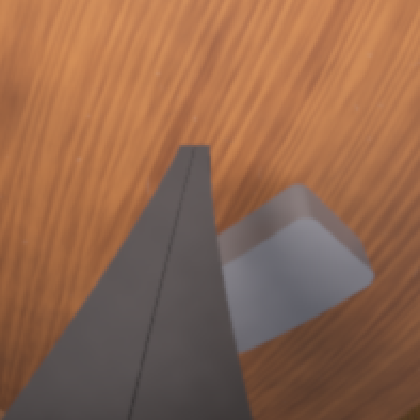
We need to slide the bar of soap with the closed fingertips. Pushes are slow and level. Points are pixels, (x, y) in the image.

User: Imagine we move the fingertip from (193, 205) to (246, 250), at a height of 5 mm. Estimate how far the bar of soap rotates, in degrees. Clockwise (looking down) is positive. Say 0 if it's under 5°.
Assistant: 0
